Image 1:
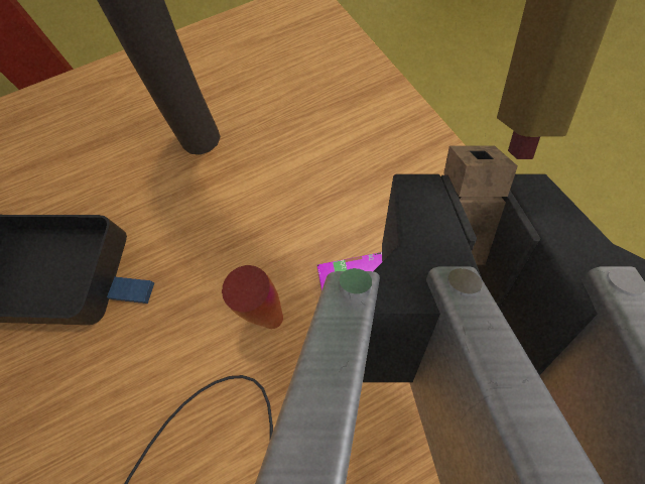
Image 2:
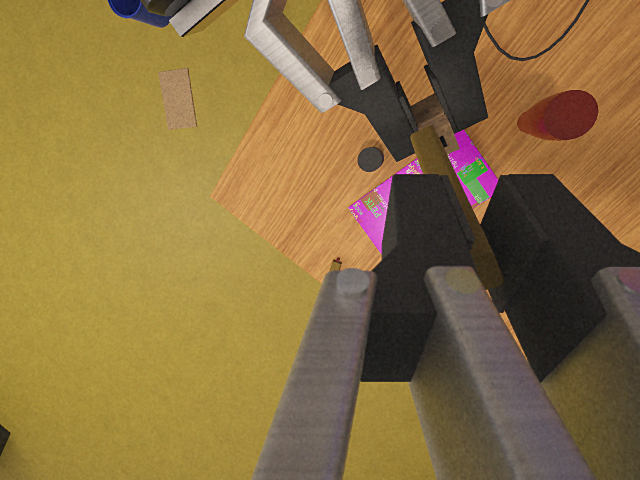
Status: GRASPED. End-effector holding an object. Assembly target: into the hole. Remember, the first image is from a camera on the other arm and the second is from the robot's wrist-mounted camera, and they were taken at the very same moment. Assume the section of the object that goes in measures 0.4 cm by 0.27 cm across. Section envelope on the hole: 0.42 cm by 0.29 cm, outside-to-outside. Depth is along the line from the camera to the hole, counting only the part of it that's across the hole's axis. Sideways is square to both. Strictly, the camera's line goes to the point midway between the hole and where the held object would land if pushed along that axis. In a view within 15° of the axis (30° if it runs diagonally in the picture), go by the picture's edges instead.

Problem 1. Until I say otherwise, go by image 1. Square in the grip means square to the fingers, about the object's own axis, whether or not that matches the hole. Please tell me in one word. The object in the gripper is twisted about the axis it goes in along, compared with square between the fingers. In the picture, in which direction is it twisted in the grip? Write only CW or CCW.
CCW
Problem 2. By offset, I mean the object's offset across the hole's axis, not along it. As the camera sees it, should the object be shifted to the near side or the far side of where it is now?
the far side
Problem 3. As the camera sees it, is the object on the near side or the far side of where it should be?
the near side
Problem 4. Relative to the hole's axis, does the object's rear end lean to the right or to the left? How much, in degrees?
1.0 degrees left
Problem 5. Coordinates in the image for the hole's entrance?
(481, 155)
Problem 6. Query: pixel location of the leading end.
(519, 155)
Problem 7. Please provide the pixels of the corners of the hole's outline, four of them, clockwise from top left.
(470, 151), (484, 151), (493, 159), (477, 159)
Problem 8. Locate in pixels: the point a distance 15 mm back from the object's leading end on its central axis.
(549, 59)
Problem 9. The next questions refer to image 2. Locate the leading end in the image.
(423, 136)
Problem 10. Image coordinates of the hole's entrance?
(440, 142)
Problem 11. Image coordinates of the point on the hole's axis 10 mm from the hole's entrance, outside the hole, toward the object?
(447, 159)
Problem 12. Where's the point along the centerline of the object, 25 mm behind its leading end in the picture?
(442, 182)
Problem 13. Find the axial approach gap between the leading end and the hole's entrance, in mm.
2
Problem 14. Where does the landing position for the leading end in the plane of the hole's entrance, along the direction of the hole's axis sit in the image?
(422, 132)
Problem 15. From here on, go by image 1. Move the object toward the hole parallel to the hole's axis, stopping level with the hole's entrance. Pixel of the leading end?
(515, 168)
